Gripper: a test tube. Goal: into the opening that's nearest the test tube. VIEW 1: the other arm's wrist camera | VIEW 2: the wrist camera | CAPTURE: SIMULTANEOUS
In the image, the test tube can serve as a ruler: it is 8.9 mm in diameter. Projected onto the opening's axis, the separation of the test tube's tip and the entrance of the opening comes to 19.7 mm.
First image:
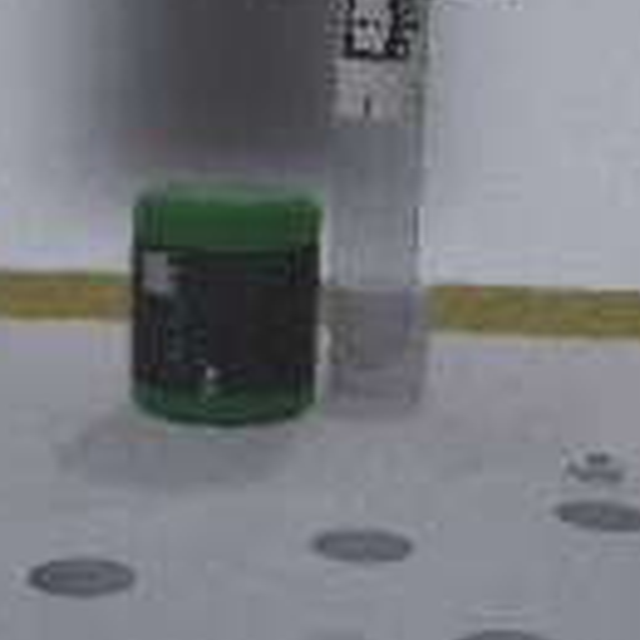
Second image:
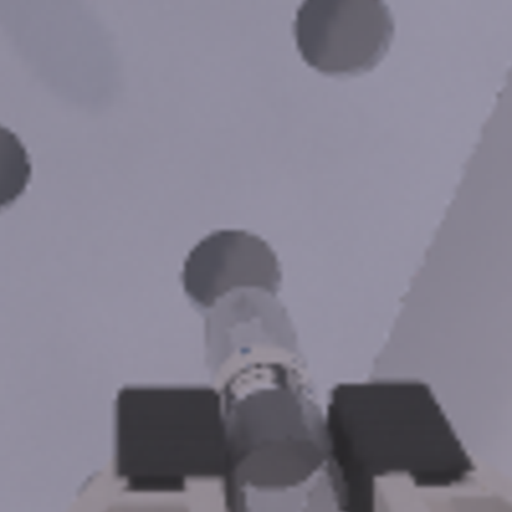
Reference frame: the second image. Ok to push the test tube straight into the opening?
Yes. It's lined up and straight, so slide it straight in.

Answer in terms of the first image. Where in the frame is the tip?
[367, 365]

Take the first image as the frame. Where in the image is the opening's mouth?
[362, 545]

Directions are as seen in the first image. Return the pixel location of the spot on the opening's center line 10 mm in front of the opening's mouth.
[367, 455]

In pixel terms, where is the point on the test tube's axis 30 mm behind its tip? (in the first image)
[382, 75]

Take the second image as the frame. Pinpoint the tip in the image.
[245, 319]

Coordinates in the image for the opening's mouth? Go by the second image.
[231, 277]

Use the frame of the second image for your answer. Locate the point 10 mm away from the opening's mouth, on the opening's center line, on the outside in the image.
[236, 298]

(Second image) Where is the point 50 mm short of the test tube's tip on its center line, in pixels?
[284, 486]

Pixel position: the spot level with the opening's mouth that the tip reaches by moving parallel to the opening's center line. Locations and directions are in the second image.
[234, 275]

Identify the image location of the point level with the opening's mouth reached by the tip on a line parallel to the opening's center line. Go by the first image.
[359, 545]
